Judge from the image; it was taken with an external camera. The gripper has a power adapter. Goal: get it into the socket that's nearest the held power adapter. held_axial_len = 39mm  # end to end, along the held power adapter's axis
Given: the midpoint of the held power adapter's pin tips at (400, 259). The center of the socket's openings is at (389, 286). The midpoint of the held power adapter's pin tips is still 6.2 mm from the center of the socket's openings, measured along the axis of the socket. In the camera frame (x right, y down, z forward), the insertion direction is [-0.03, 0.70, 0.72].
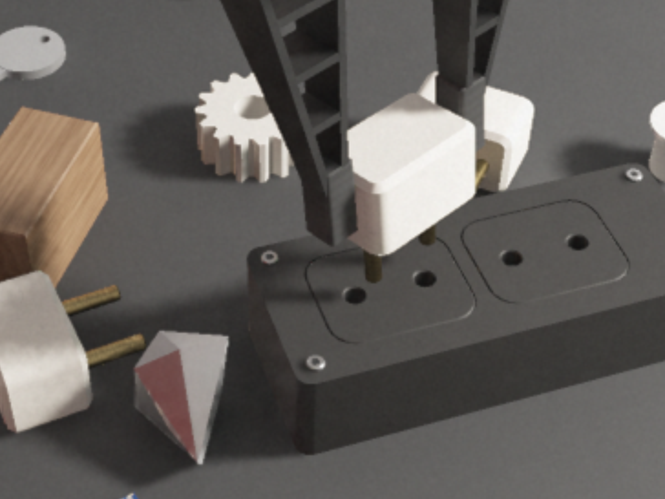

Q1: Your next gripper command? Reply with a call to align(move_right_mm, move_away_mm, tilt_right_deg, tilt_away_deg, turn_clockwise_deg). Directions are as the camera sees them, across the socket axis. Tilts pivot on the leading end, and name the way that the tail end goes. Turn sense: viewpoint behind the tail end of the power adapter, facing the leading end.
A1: align(-2.3, -3.9, 6, -3, 24)
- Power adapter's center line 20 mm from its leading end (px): (398, 199)
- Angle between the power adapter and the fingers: 0°
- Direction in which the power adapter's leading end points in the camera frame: [0.06, 0.74, 0.68]
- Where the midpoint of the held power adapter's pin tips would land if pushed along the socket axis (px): (399, 276)
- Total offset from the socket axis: 4 mm
